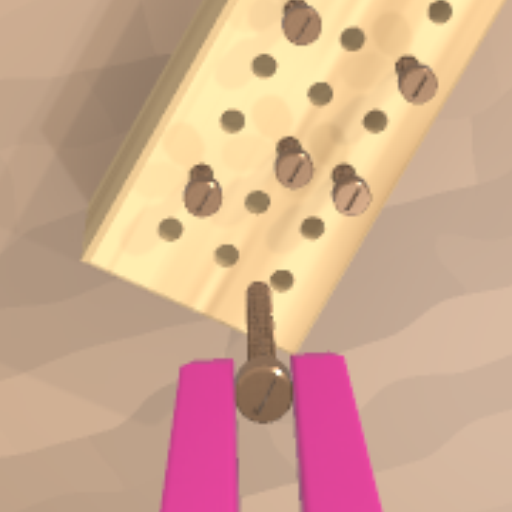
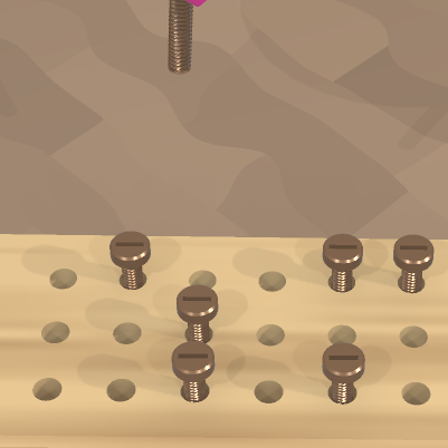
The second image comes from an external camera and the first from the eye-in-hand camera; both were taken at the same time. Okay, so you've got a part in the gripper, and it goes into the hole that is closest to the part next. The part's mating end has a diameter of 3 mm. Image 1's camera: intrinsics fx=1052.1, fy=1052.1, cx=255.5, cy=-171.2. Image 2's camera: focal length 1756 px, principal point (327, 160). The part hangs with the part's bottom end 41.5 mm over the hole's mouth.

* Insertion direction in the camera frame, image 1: [-0.09, -0.16, 0.98]

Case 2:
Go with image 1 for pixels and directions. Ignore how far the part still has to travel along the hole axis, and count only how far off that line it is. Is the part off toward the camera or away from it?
away

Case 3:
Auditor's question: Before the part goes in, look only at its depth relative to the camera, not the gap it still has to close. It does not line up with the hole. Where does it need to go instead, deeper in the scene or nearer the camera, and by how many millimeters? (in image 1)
Nearer the camera, 2 mm
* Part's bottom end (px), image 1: (258, 292)
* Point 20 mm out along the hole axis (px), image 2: (197, 182)
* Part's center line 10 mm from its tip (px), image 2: (181, 1)

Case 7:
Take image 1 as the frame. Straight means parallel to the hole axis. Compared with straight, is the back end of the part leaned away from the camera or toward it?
Toward the camera

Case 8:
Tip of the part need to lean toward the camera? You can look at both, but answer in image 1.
Yes
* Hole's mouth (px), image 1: (232, 121)
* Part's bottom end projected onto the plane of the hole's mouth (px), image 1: (232, 132)
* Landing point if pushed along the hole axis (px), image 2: (191, 285)
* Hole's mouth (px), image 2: (202, 280)
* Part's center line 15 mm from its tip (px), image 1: (262, 366)
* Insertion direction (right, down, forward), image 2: [-0.02, 0.71, 0.70]

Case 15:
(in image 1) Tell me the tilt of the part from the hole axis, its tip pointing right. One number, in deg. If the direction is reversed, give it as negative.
+3

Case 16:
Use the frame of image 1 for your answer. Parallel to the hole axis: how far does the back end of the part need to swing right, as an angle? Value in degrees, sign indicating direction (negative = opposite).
+3
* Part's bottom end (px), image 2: (179, 68)
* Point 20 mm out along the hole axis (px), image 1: (243, 185)

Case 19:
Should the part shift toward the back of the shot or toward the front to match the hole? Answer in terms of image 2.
Toward the back

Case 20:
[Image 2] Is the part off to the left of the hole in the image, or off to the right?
It's off to the left.

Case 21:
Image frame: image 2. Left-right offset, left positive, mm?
2 mm
